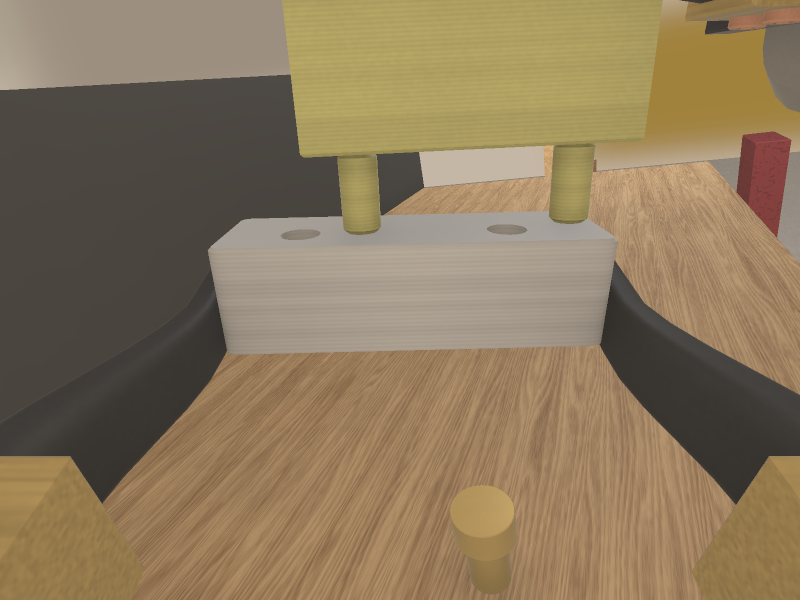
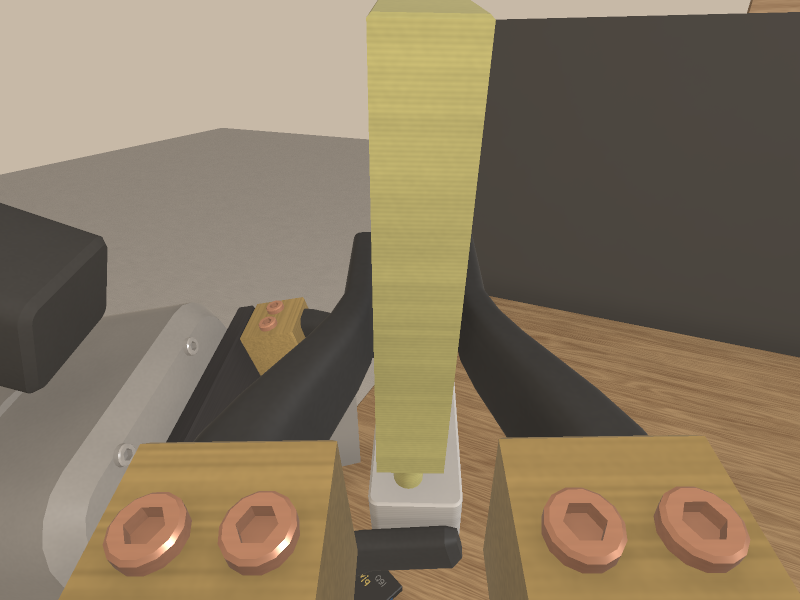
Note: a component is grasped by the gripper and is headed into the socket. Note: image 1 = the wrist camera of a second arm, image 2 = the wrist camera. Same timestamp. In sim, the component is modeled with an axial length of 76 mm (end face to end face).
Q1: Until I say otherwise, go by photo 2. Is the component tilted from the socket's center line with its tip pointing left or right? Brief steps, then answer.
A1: Tip at (407, 415)
50 mm back along its center line: (416, 195)
If it were straight, that would be at (402, 197)
The difference has a component of 13.6 px right
At about 6.61 px/mm, that's 13.6 / 6.61 = 2.1 mm
Its back end leans asin(2.1 / 50) = 2° that way, so its tip points left
Answer: left

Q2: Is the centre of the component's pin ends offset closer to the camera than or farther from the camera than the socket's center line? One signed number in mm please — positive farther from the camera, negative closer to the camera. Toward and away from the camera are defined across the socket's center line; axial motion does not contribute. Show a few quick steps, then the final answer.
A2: Photo 2: tip at (407, 415), socket at (407, 385)
Photo 1: tip at (465, 226), socket at (403, 231)
Let g be the gap along the axis, d the offset away from photo 2's camera, and s the offset to the right in photo 2
s ≈ 0.0 mm
In photo 2 it looks -6.2 mm out along the axis: 0.68 g + 0.73 d = -6.2
In photo 1 it looks 0.6 mm out along the axis: 0.96 g - 0.01 d + 0.27 s = 0.6
Solving: g = 0.5 mm, d = -9.0 mm
Answer: -9.0

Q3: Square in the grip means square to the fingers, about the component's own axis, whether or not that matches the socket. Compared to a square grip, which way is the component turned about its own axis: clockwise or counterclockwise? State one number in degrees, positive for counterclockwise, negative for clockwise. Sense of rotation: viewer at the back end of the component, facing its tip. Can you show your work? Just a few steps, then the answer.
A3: Across its tip, its midline runs from (395, 415) to (420, 415)
Square in the fingers, that would run from (395, 415) to (420, 415)
So it's rolled about 0°
Answer: 0

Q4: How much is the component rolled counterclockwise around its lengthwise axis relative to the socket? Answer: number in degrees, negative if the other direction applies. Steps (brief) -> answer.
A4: Across its tip, its midline runs from (395, 415) to (420, 415)
Matched to the socket, that would run from (395, 414) to (420, 415)
So it's rolled about 2° counterclockwise
Answer: 2

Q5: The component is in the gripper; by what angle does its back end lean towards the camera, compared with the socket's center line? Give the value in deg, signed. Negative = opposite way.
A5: -1

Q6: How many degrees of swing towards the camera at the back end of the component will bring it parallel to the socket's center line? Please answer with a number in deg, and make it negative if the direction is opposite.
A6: 1

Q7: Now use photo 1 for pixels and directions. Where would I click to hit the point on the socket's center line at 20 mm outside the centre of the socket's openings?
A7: (400, 80)

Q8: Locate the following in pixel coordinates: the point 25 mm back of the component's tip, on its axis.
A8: (466, 30)

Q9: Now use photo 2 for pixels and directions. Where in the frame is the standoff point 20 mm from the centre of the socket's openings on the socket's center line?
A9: (405, 317)

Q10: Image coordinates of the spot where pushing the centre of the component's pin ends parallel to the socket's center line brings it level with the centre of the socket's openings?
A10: (407, 416)

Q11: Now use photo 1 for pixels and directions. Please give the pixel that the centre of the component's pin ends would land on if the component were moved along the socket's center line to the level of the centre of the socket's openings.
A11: (465, 229)

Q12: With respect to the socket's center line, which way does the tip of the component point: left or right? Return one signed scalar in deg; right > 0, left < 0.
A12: 1
